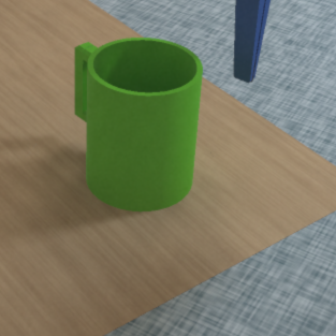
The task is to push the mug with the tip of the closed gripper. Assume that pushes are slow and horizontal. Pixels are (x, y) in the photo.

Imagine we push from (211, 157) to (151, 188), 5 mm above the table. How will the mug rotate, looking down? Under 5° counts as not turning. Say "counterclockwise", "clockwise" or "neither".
clockwise
